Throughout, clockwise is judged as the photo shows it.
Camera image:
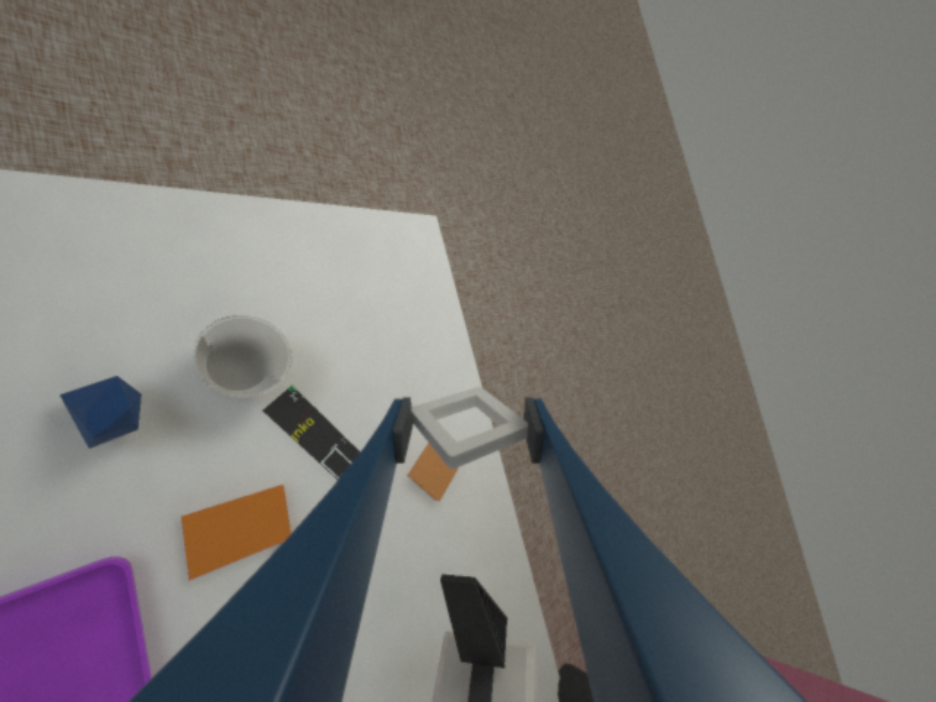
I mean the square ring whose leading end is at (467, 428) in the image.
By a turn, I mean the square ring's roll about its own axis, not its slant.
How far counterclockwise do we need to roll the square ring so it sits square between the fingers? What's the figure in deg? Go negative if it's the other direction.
-32
